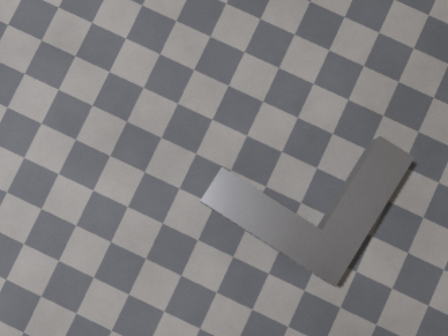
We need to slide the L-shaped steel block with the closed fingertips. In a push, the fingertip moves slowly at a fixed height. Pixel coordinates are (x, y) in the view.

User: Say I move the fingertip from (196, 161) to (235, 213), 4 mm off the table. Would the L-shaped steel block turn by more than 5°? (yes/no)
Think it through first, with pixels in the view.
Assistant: In the view, it goes mostly down.
The center of mass is at (312, 213).
The push's line passes left of the center of mass.
Pushing down, left of the center of mass, turns it counterclockwise.
Answer: yes
